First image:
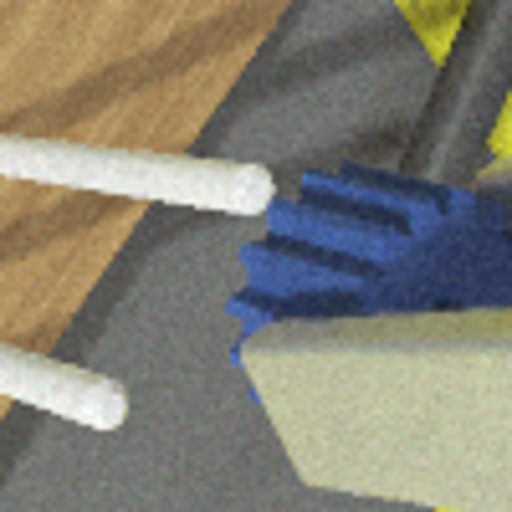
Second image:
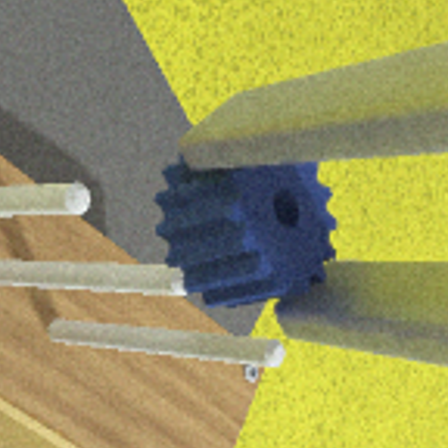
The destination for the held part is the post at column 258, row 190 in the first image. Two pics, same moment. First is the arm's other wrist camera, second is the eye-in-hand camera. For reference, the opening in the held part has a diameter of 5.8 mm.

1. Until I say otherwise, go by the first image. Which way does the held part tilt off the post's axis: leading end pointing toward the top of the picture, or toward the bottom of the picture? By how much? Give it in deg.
Up, 5°
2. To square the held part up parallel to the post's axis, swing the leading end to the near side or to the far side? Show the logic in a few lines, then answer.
If it were straight, the held part would be seen about 36° from end-on
It's seen about 48° from end-on
Its rear end leans 48 - 36 = 12° to the far side, so its leading end points to the near side
Final answer: Far side
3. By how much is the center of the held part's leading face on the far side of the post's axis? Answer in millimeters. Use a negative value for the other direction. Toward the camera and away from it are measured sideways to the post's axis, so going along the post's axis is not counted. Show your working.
The first image: leading end at (325, 292), post at (258, 190)
The second image: leading end at (210, 228), post at (82, 198)
Let g be the gap along the axis, d the offset away from the first image's camera, and s the offset downward in the first image
s ≈ 8.4 mm
In the first image it looks 7.3 mm out along the axis: 0.55 g + 0.83 d - 0.03 s = 7.3
In the second image it looks 5.1 mm across the axis (down is positive): -1.0 d + 0.09 s = 5.1
Solving: g = 20.3 mm, d = -4.3 mm
Final answer: -4.3
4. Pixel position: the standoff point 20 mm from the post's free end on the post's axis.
(379, 207)
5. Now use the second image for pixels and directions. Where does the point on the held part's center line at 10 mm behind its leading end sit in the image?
(263, 214)
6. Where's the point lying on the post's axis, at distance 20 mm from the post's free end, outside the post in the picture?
(168, 195)
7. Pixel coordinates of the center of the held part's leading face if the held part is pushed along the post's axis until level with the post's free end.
(121, 228)
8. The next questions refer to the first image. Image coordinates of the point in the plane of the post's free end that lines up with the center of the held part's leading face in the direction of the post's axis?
(207, 267)
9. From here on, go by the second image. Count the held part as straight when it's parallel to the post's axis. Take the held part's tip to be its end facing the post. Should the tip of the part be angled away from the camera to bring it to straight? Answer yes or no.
yes
